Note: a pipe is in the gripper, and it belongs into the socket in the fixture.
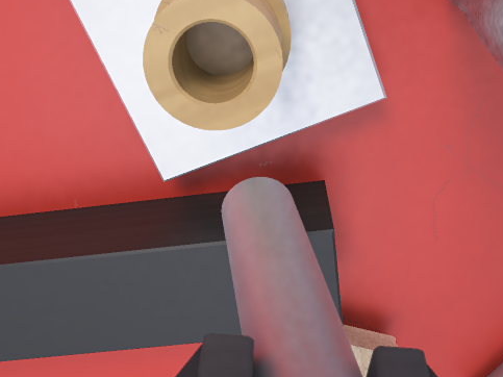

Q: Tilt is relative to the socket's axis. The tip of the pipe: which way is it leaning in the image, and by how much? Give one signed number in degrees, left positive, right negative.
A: 9°

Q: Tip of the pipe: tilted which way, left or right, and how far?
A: 9° to the left

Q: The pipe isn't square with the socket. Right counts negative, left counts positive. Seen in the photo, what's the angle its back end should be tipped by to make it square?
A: 9°

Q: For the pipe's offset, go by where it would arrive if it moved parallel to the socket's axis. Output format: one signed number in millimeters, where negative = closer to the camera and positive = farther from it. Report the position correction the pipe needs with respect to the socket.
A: -23.6

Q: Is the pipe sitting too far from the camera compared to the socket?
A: Yes

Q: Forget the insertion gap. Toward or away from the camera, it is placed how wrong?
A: Too far away from the camera

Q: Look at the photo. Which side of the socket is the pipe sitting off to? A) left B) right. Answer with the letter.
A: B

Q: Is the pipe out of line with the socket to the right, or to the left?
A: right
